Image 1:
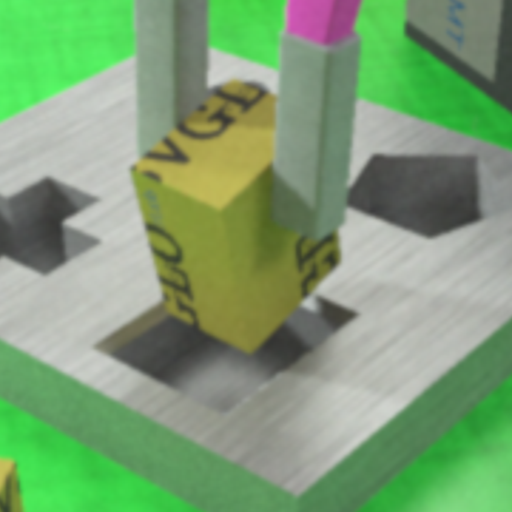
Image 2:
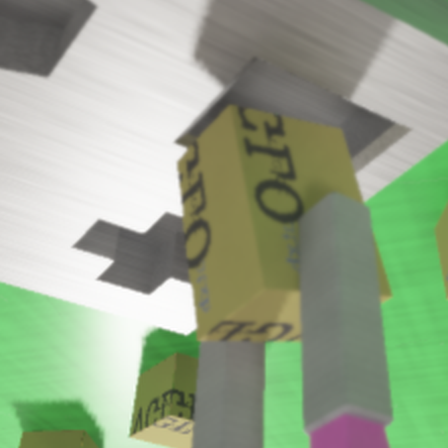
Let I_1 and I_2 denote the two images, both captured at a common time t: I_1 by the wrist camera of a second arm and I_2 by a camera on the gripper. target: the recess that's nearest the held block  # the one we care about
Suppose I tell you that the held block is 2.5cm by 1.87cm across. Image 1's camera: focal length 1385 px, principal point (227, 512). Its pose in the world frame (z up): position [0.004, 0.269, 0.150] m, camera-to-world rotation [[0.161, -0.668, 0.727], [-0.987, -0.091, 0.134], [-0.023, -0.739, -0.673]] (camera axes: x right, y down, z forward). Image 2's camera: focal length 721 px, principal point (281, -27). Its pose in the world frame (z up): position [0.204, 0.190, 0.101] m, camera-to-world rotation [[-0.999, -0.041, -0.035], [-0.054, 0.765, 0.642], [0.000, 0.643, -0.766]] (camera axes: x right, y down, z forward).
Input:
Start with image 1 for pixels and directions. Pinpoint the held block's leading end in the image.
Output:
(254, 287)

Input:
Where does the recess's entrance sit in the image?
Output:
(227, 330)

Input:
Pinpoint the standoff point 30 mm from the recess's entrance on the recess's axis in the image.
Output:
(222, 171)

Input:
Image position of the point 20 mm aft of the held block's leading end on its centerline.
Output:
(237, 197)

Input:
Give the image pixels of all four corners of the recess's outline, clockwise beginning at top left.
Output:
(107, 346), (230, 264), (345, 315), (223, 405)

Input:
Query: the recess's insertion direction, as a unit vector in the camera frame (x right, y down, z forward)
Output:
[0.02, 0.74, 0.67]

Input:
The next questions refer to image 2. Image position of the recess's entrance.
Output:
(291, 136)

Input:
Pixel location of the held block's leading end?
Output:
(259, 144)

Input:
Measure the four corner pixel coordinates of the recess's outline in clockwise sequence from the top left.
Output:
(257, 66), (398, 130), (319, 193), (185, 141)

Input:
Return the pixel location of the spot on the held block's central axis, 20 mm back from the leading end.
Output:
(281, 247)

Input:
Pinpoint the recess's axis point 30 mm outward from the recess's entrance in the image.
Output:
(293, 286)

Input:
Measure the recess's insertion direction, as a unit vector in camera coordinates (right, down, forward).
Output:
[0.00, -0.64, 0.77]

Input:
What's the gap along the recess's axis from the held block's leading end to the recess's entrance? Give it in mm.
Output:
5.0 mm

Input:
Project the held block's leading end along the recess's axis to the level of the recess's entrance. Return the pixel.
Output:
(260, 122)

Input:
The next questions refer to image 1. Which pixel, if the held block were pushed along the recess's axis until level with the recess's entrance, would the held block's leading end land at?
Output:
(254, 311)

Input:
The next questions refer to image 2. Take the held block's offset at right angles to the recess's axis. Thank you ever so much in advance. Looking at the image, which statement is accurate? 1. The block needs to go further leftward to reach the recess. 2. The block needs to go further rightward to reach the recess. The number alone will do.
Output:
2

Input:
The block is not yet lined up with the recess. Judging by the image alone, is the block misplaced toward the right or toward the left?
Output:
Toward the left

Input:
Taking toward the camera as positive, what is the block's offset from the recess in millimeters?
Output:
4.1 mm

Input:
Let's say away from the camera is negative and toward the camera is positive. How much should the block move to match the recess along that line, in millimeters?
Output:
-4.1 mm

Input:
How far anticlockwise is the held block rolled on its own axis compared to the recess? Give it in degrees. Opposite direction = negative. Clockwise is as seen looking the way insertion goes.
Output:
-1

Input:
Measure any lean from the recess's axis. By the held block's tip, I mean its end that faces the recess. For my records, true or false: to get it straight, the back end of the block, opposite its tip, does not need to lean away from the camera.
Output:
True

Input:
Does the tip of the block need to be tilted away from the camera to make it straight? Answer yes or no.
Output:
yes

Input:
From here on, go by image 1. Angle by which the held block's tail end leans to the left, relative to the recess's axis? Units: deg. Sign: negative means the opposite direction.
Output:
7

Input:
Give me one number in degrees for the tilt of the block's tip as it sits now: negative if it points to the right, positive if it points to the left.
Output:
-7°
